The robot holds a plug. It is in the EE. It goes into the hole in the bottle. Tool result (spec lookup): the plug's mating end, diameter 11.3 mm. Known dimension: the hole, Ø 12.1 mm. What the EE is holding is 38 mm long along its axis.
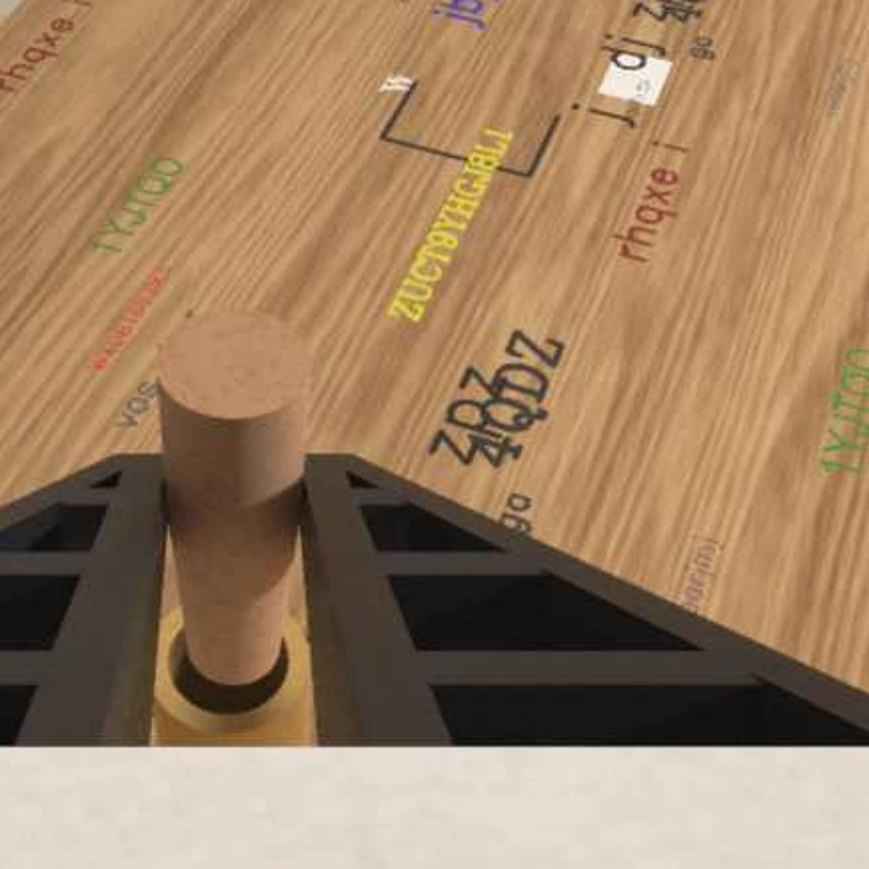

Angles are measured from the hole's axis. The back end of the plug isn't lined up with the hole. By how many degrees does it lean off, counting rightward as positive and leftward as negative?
+2°
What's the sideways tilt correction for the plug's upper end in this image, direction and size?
Left, 2°
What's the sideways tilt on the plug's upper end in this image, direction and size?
Right, 2°
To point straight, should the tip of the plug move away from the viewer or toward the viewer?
away
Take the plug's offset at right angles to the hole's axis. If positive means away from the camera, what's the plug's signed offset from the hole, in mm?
-2.5 mm
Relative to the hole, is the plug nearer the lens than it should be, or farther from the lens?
Nearer
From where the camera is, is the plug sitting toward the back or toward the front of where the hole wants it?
front
